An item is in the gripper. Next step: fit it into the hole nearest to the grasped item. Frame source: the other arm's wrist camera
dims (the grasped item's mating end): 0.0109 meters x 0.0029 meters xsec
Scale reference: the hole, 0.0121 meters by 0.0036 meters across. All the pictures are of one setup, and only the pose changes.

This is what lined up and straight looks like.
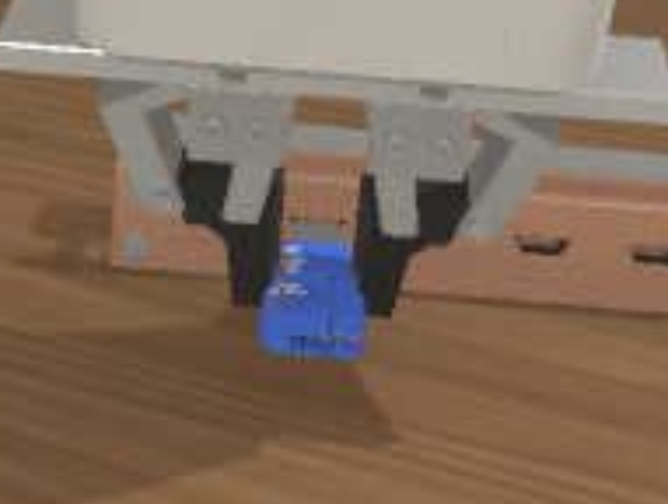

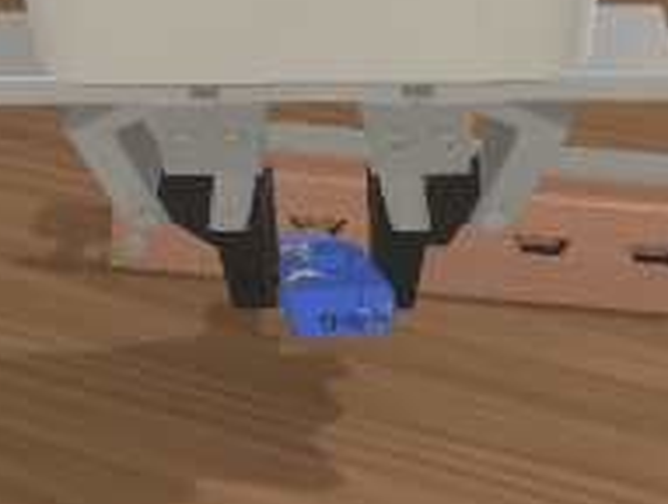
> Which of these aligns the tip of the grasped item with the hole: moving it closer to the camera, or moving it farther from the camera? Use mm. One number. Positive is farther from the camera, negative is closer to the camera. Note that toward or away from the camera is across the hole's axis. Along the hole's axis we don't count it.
1.2

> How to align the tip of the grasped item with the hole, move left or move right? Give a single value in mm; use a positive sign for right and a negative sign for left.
3.7

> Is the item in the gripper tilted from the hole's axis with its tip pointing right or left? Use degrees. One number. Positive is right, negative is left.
-8.5

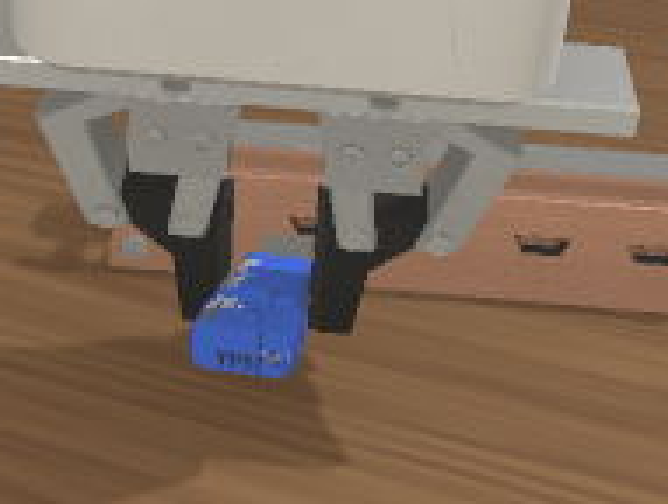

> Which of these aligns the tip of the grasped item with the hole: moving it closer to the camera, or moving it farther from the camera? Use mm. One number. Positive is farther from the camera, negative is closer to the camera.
-0.4

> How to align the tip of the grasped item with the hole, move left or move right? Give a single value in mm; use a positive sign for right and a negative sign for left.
5.1

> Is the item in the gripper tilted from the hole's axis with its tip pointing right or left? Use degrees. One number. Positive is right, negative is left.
6.9

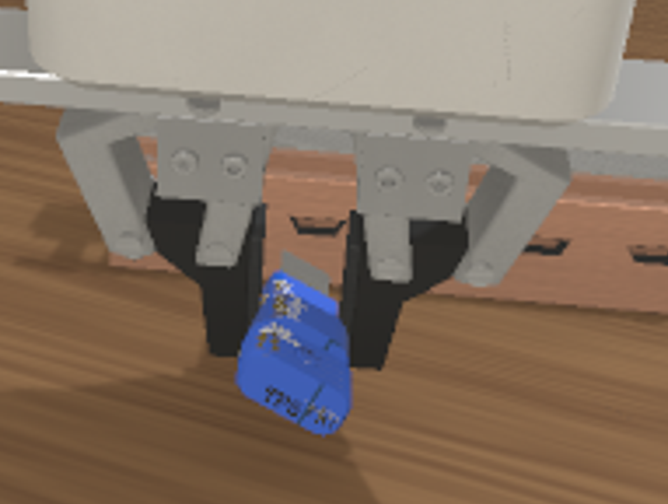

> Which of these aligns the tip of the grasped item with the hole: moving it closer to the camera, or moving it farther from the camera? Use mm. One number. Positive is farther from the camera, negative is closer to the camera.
0.1

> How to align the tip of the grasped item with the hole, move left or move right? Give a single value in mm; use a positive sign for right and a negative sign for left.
2.6

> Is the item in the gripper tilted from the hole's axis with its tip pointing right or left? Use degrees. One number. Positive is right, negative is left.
0.0

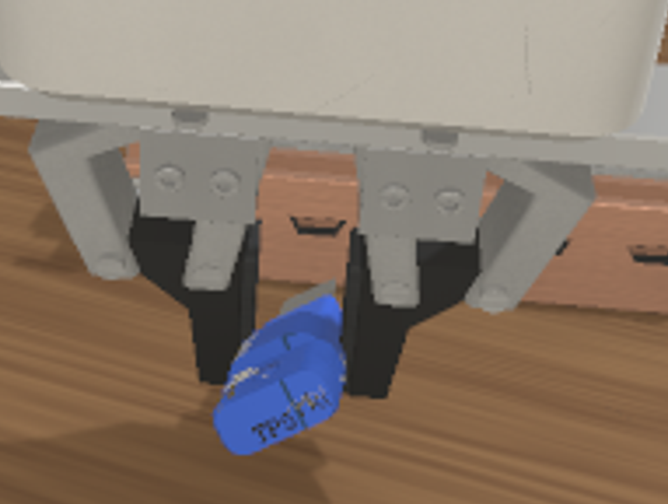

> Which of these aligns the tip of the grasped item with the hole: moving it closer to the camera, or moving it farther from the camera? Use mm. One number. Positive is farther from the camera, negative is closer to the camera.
1.6

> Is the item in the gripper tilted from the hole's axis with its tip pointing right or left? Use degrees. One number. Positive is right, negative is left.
4.9

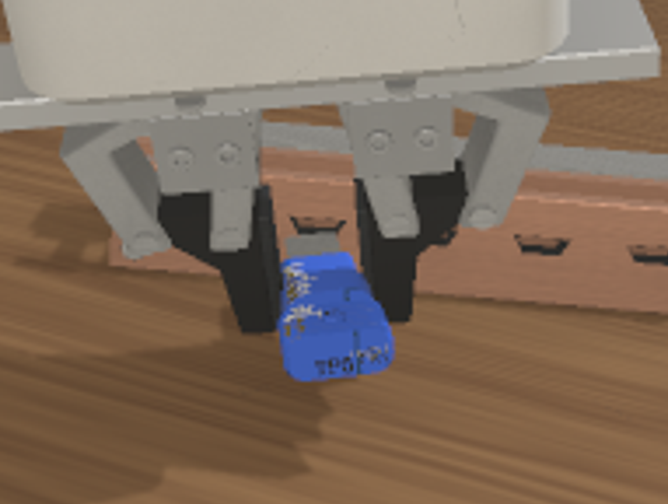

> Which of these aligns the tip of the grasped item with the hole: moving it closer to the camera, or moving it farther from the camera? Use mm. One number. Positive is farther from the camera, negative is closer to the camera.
0.9

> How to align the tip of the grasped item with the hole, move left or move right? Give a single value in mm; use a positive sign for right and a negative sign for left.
1.5

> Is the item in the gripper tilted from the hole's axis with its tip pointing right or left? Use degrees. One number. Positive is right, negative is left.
-6.2

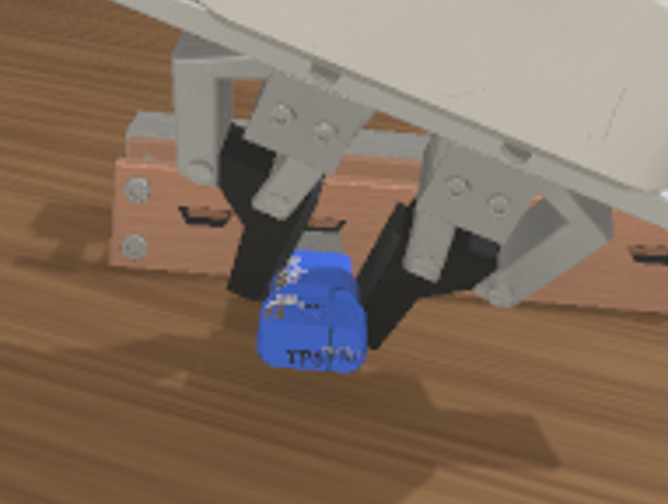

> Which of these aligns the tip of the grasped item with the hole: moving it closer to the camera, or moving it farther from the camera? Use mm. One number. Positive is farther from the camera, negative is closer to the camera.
0.2

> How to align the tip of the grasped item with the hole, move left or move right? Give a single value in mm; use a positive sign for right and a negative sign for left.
0.0

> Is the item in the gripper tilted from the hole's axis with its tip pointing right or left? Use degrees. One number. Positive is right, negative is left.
0.0

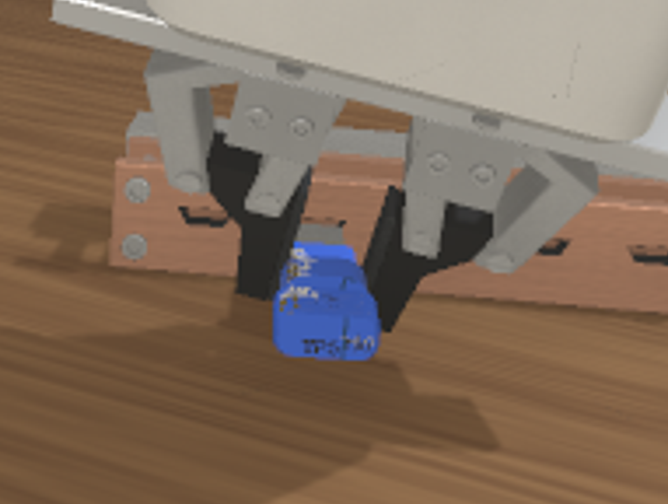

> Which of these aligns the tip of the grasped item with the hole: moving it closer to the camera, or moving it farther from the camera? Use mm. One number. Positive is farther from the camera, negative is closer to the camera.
-0.2

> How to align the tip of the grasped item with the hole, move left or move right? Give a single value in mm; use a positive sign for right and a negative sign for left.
0.2

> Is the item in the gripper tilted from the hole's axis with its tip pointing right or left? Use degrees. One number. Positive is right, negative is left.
-2.7
